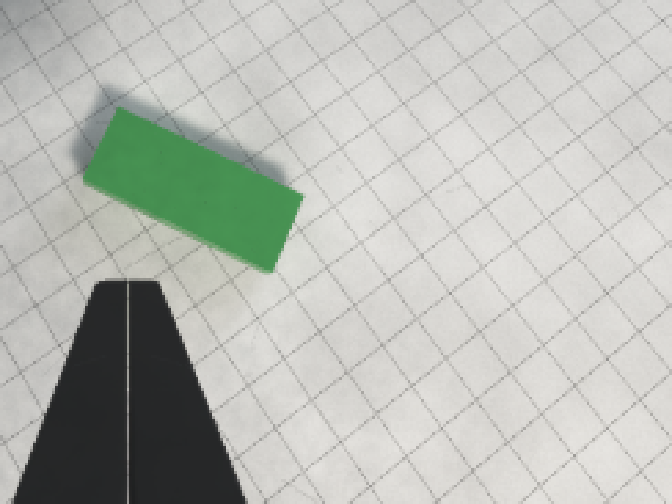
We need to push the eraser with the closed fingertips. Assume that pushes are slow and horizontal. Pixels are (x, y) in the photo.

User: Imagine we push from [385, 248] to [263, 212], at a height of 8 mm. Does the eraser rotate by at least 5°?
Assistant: No
